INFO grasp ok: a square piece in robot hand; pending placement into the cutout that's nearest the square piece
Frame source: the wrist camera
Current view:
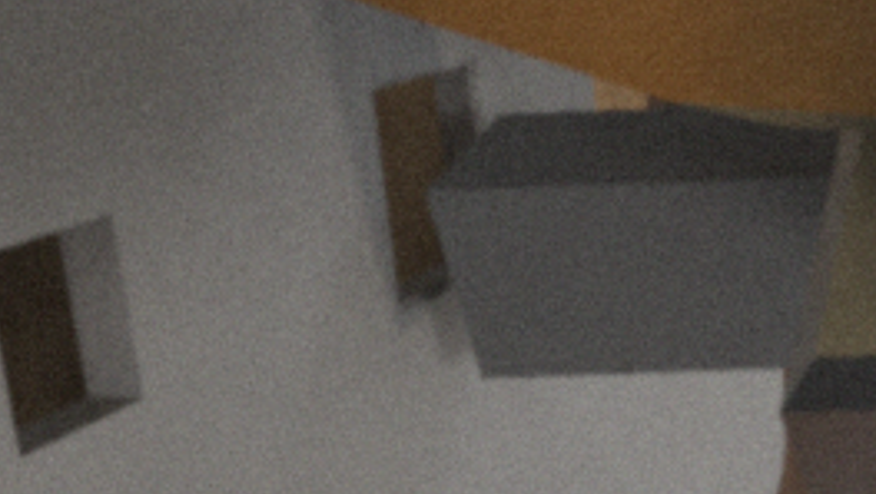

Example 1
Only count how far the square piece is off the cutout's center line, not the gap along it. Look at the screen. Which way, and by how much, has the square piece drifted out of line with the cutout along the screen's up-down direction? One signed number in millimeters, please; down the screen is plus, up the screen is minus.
+3.0 mm
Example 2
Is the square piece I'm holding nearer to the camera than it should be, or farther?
It's nearer than it should be.
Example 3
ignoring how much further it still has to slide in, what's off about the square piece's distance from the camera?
it's too close
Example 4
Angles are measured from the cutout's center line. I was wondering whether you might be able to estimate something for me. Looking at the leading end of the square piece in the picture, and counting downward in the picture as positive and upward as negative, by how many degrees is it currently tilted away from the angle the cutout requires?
+5°
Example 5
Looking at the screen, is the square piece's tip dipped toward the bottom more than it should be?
Yes
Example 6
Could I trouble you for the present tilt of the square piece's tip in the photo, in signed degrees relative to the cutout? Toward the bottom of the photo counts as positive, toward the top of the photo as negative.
+5°
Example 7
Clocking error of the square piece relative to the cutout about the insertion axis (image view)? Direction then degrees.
CCW 12 deg
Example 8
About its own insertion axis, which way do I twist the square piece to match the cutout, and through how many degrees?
Clockwise, through 12 degrees.
